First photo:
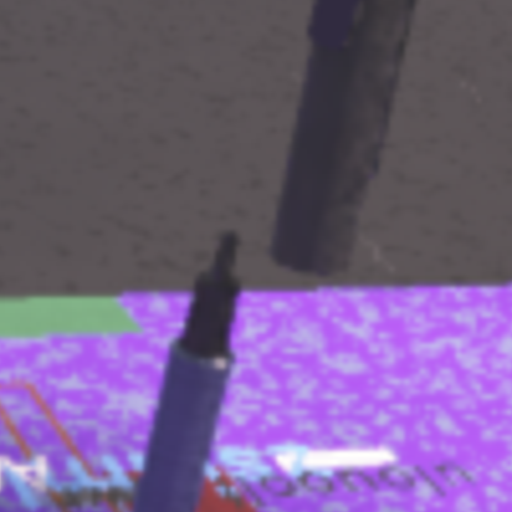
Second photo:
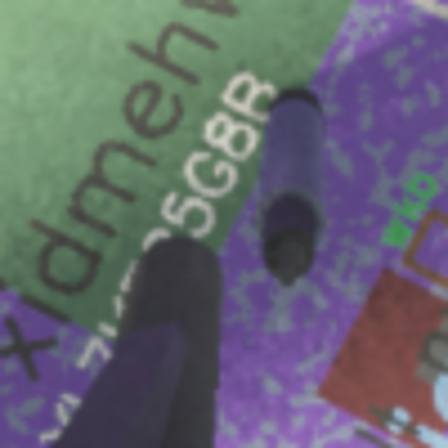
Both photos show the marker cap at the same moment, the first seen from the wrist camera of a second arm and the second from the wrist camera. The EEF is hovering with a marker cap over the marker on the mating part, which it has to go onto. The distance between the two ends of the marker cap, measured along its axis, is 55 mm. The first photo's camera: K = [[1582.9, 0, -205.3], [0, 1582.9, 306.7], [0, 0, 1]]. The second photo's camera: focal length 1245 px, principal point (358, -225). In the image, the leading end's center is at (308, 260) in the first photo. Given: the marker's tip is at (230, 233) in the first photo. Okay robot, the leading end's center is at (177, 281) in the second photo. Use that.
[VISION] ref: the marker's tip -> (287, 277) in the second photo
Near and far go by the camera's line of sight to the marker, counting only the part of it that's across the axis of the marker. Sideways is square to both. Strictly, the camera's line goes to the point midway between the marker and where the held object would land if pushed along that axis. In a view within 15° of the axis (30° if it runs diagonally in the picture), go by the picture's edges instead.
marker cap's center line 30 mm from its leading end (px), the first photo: (355, 39)
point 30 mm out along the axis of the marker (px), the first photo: (281, 22)
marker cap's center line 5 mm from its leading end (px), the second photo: (174, 299)
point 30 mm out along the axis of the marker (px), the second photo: (282, 408)
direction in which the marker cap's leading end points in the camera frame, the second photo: [-0.09, 0.03, 1.00]
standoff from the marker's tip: 1 mm
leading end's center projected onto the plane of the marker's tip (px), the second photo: (178, 277)
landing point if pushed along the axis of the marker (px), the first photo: (306, 267)
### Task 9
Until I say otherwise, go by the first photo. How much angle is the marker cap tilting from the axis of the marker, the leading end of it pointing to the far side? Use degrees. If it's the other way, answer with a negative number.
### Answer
-0.8
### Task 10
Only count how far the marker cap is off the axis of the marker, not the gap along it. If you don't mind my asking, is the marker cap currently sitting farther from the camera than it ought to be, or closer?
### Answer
closer
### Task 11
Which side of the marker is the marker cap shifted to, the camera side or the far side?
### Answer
The camera side, 6 mm.
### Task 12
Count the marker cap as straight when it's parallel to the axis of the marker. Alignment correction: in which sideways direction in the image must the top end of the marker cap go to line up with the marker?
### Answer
Right
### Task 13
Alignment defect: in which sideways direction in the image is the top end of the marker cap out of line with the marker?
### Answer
Left
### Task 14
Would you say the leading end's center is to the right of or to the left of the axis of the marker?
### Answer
right
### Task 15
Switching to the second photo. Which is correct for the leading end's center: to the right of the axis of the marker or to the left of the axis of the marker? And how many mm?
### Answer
left, 12 mm
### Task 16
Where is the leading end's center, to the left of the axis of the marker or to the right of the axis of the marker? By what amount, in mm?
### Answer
left, 12 mm
